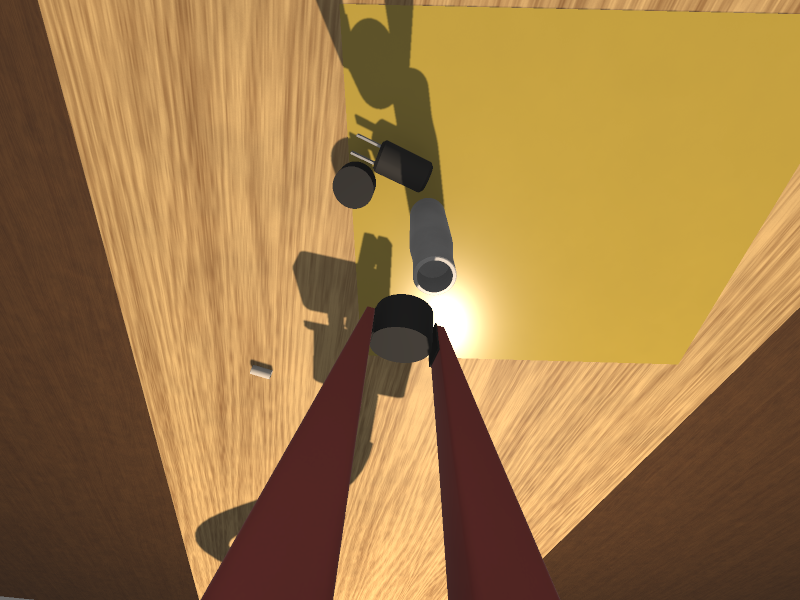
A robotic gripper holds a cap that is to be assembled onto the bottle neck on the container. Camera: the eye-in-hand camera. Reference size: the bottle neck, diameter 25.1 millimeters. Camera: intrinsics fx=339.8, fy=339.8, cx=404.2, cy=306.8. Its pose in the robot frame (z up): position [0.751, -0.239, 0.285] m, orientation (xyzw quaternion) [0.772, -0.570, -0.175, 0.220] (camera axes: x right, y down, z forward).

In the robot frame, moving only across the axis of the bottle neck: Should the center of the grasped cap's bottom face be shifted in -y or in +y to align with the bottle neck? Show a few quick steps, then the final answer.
Move right ≈ 17.4 mm, along [0.34, -0.94, 0.00]
Move away from the camera ≈ -9.6 mm, along [-0.94, -0.34, 0.00]
y: 17.4 × -0.94 + -9.6 × -0.34 = -13.1 mm
=> -y
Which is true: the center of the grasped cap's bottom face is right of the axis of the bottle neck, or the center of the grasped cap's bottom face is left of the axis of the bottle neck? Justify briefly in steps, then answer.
Leading end at (404, 313), bottle neck at (434, 276)
Gap along the axis ≈ 22.1 mm
Pushed straight on, it lands at (405, 292)
Its miss has a component of 30.1 px left
Scale that way ≈ 1.73 px/mm
Offset = 30.1 / 1.73 = 17.4 mm
=> left
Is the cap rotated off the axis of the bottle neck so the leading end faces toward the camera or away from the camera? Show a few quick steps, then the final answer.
Leading end at (404, 313)
20 mm back along its center line: (400, 344)
If it were straight, that would be at (403, 336)
The difference has a component of 9.1 px away from the camera
At about 1.62 px/mm, that's 9.1 / 1.62 = 5.6 mm
Its rear end leans asin(5.6 / 20) = 16° that way, so its leading end points toward the camera
=> toward
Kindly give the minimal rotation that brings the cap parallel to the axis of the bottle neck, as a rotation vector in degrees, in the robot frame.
[-1, 17, 0]
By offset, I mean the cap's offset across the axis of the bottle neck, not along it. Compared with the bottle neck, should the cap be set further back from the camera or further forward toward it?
Further forward
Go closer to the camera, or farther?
Closer.
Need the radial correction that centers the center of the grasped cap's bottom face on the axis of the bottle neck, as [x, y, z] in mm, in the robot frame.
[15.0, -13.1, 0.0]
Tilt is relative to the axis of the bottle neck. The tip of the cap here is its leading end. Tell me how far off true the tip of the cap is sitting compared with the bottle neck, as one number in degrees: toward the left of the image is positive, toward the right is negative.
-5°
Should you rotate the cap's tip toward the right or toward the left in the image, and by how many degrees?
Toward the left, 5°
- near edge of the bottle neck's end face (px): (434, 257)
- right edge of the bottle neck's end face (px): (455, 276)
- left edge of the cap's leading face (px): (375, 312)
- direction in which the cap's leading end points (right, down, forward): [0.10, -0.76, 0.65]
